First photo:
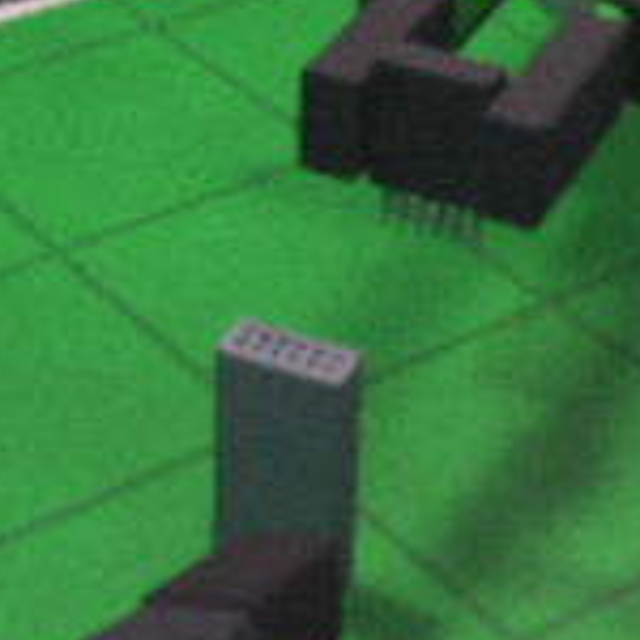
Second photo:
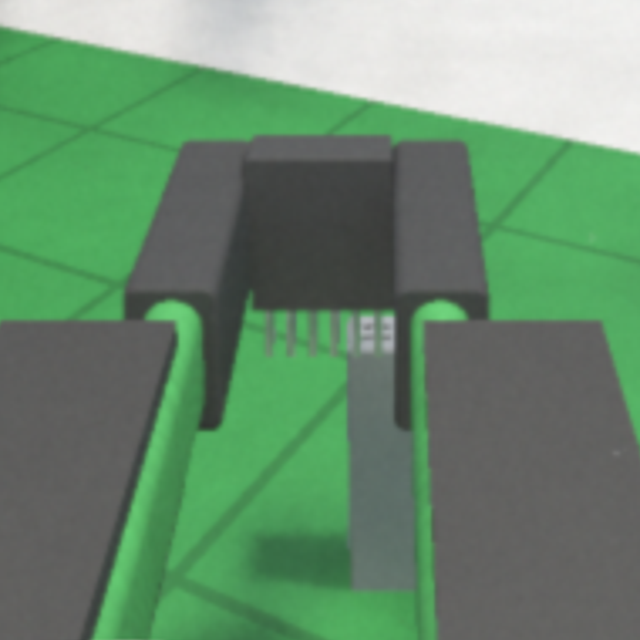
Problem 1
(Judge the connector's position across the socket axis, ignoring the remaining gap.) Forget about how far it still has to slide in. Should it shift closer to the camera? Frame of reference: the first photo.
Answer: Yes

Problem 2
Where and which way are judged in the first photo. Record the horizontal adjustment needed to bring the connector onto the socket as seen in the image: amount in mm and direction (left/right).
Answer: 18 mm left

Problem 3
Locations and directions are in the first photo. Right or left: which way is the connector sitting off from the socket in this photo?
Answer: right
